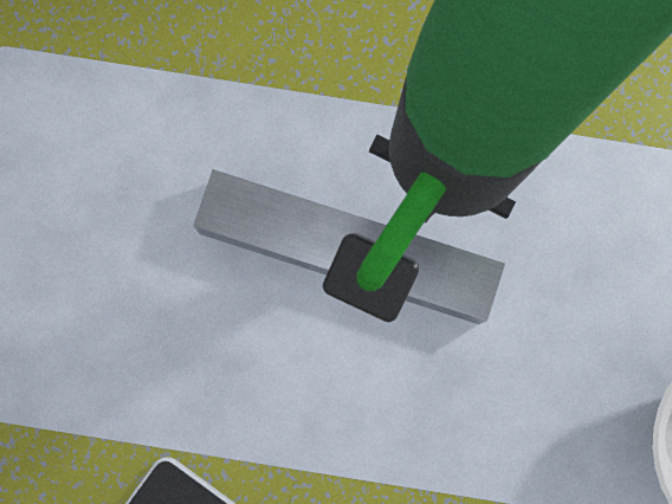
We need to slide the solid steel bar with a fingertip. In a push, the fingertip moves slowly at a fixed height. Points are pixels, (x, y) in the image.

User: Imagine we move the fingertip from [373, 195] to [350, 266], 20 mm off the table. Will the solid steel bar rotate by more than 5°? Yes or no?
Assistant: Yes
